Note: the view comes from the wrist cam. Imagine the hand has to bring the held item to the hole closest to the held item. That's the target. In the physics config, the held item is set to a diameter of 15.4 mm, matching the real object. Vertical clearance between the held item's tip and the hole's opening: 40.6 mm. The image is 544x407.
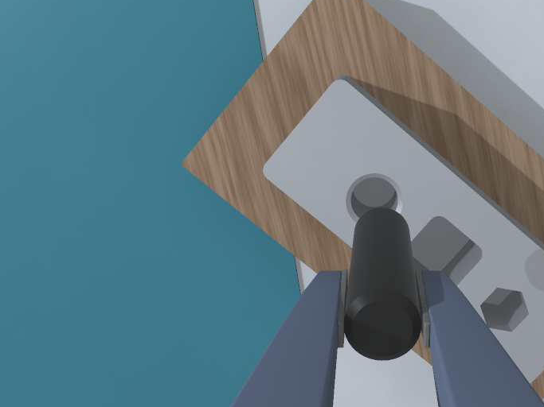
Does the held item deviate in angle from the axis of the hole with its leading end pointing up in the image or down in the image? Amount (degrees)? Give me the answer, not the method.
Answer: 2° up
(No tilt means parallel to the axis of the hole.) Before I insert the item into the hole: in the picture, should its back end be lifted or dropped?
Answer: Lifted
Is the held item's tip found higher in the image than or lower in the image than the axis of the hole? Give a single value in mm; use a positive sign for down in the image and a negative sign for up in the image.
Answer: 0
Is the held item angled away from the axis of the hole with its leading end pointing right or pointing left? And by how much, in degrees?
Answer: 1° right
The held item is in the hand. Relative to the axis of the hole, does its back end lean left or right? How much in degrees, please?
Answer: 1° left
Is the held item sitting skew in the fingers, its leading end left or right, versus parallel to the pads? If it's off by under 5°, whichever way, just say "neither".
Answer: neither
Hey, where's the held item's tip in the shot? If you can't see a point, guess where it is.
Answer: (381, 232)
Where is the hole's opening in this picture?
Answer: (374, 201)
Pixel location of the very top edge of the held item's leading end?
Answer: (381, 212)
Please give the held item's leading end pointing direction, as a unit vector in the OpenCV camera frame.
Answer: [0.01, -0.27, 0.96]
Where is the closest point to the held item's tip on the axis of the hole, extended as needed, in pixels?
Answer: (375, 232)
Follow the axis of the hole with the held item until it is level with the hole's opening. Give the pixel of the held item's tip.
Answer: (379, 201)
